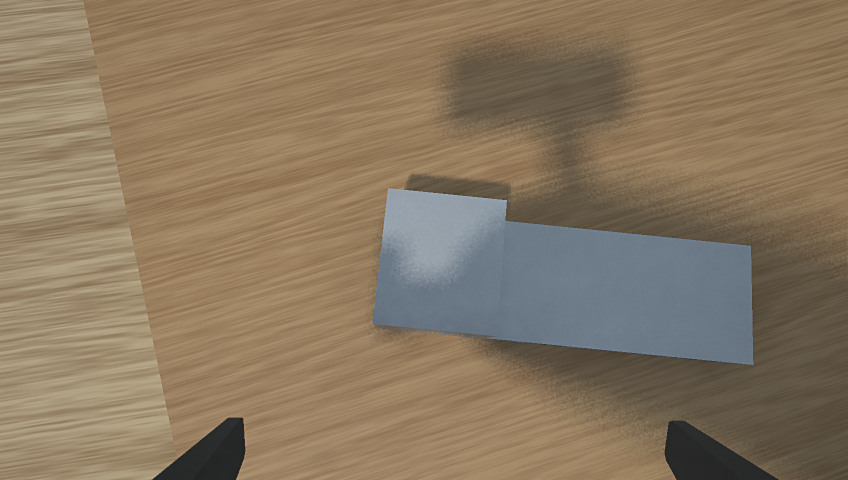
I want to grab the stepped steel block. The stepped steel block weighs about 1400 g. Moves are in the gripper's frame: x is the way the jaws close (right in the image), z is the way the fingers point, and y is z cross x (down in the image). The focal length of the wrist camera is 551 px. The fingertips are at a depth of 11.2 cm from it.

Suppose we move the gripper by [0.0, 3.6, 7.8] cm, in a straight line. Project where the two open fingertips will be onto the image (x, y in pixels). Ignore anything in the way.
[315, 397] and [556, 399]

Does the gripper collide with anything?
No

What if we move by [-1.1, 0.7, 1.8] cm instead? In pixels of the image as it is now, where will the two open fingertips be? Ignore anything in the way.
[220, 416] and [582, 418]

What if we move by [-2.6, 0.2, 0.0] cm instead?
[116, 443] and [541, 445]

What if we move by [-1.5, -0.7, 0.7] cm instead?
[180, 383] and [585, 386]

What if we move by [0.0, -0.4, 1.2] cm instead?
[259, 388] and [644, 391]
